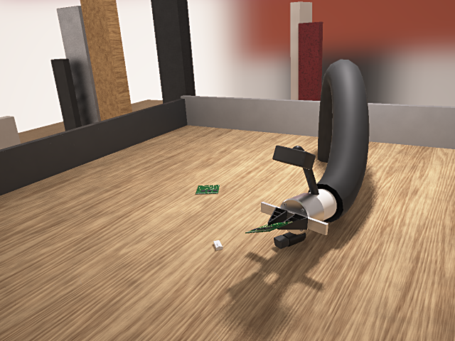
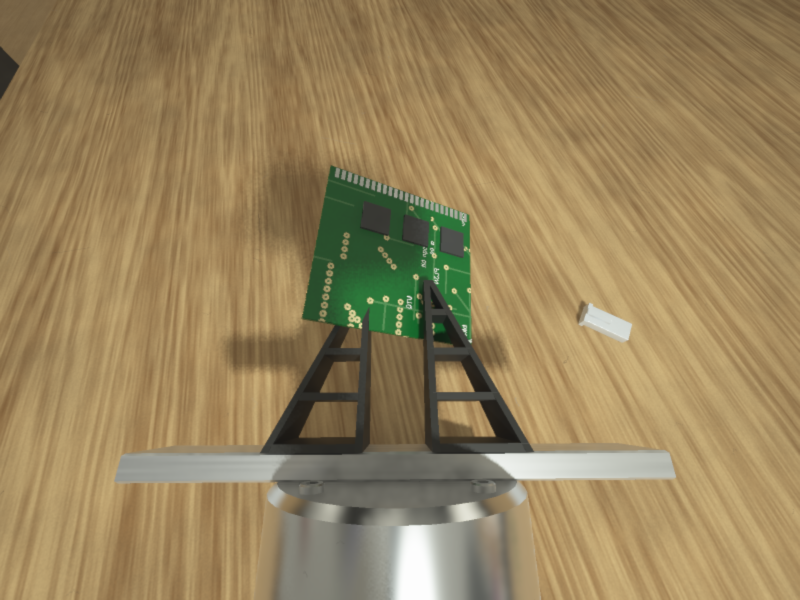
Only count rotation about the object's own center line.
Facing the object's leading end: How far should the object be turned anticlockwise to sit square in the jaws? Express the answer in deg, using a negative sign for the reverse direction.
-23
